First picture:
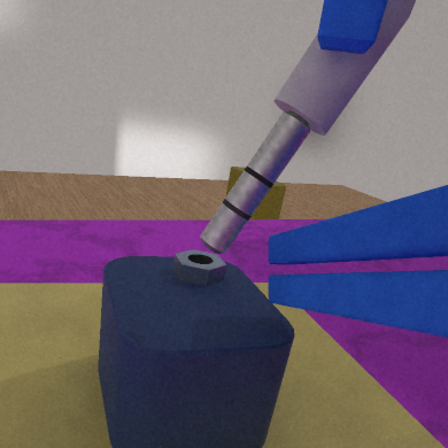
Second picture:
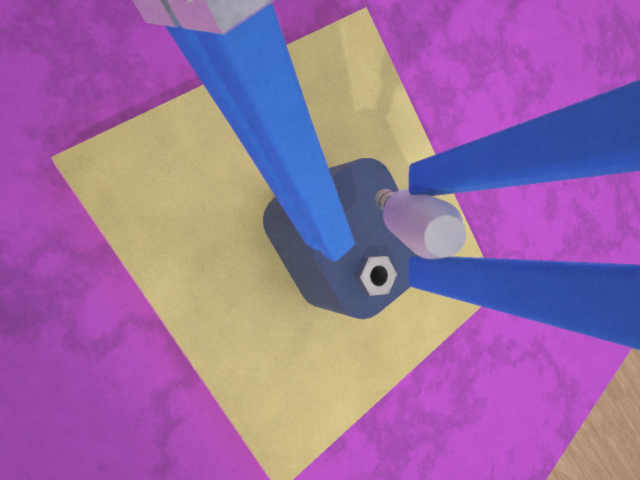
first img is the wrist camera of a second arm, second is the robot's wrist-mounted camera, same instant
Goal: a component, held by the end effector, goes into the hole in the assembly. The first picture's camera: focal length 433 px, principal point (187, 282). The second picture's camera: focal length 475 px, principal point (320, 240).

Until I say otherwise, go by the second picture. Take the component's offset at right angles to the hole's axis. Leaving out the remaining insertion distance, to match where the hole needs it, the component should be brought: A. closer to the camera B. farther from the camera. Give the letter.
B
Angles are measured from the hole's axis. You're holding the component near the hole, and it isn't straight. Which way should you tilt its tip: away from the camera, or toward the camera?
toward
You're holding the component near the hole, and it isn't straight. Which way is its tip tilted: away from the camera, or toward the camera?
away
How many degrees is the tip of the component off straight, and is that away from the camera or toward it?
23°, away from the camera
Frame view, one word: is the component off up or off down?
up
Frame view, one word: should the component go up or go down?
down
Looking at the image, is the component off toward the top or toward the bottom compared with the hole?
It's off toward the top of the image.
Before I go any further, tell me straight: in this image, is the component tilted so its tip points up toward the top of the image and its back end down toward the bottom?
Yes
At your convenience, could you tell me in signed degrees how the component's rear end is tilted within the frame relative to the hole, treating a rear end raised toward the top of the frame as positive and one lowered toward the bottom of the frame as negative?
-11°
